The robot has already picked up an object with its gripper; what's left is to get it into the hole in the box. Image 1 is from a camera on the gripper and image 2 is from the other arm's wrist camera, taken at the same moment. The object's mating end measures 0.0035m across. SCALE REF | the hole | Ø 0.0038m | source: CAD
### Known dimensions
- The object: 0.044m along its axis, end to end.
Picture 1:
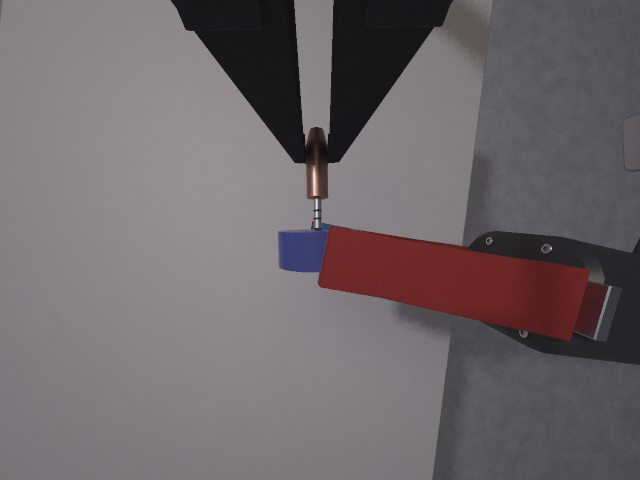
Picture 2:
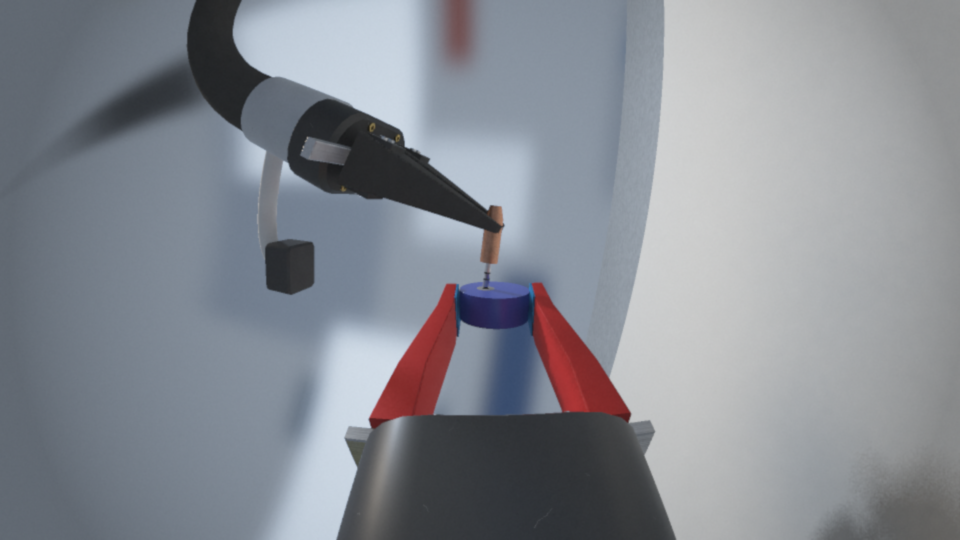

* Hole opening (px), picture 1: [317, 230]
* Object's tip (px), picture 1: [317, 229]
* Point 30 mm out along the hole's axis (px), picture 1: [316, 161]
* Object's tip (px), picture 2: [485, 287]
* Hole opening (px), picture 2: [485, 288]
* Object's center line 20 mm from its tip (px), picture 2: [490, 250]
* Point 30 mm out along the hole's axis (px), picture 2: [487, 233]
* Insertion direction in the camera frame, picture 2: [-0.03, 0.98, 0.19]
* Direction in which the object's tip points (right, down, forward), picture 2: [-0.13, 0.97, 0.21]
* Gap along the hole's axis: 0.6 mm
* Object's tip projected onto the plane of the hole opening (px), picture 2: [485, 288]
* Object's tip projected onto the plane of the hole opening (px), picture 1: [317, 230]
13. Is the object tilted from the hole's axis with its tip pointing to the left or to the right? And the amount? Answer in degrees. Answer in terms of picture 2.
6° left
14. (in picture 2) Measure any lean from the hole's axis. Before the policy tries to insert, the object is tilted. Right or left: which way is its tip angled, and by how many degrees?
Left, 6 degrees
